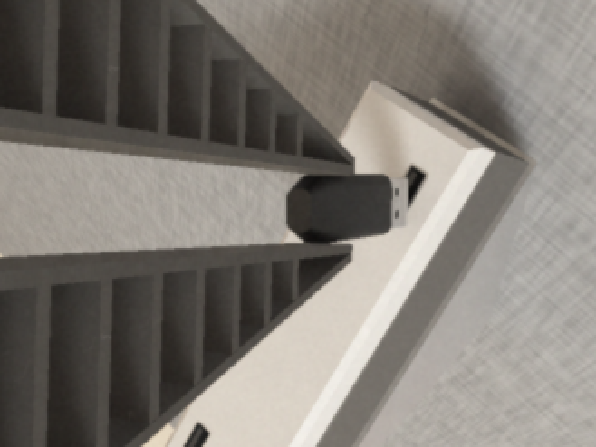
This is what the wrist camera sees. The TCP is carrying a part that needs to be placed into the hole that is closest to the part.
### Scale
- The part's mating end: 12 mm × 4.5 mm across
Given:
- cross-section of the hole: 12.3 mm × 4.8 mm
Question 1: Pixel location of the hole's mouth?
(406, 191)

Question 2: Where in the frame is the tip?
(399, 202)

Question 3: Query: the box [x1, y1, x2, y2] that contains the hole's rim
[387, 165, 426, 216]

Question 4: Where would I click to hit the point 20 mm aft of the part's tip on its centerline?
(357, 205)

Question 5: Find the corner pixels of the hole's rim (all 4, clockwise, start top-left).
(411, 165), (426, 174), (401, 216), (387, 206)

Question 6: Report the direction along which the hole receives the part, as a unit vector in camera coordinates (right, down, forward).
[0.42, 0.03, 0.91]

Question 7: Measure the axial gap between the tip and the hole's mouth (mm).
3.4

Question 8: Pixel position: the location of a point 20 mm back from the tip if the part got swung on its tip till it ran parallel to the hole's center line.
(365, 198)

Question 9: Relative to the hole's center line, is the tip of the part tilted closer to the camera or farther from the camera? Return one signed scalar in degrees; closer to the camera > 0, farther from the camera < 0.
+5

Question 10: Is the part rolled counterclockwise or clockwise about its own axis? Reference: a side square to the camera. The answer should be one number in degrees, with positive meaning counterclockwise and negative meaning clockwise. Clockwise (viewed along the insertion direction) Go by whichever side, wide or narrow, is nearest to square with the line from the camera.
-5

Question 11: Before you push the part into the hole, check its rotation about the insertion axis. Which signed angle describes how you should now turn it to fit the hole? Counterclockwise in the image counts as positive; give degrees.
-31°

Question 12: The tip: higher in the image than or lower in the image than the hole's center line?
Lower

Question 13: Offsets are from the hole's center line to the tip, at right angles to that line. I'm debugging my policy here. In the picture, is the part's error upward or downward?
Downward
